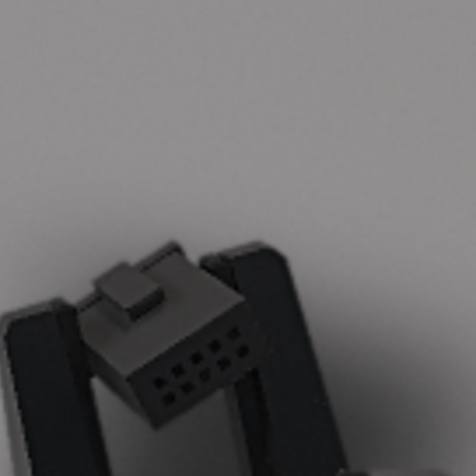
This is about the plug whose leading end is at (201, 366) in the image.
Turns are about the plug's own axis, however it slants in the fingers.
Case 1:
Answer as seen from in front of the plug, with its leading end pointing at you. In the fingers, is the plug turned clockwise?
no

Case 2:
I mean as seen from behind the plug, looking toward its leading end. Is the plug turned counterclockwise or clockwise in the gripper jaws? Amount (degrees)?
17° clockwise
